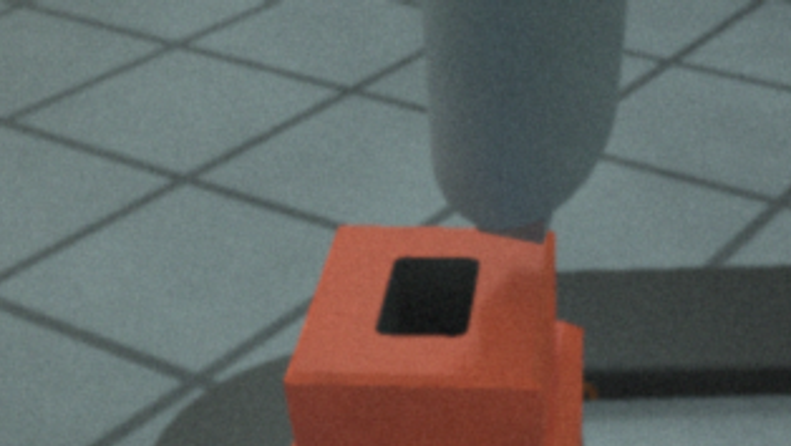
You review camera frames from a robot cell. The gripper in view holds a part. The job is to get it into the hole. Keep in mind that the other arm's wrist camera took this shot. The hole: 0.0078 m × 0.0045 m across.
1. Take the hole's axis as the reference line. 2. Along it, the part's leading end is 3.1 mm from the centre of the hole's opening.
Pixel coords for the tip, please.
(524, 192)

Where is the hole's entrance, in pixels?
(429, 294)

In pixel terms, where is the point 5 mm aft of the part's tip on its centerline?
(526, 109)

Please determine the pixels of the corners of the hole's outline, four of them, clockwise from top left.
(395, 256), (481, 257), (467, 337), (373, 335)

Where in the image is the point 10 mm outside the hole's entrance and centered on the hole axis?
(411, 89)

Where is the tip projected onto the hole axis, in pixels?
(424, 235)

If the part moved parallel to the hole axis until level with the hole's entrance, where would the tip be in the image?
(526, 249)

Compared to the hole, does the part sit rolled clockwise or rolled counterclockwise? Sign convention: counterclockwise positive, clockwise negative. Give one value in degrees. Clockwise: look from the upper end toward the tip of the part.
-9

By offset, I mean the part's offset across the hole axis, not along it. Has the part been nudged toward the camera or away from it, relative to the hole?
Away from it

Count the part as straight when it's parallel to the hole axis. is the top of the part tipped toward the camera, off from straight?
yes

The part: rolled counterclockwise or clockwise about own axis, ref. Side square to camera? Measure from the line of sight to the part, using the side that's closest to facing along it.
clockwise

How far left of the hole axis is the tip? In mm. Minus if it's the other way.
-5.1

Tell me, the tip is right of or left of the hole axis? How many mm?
5.1 mm right
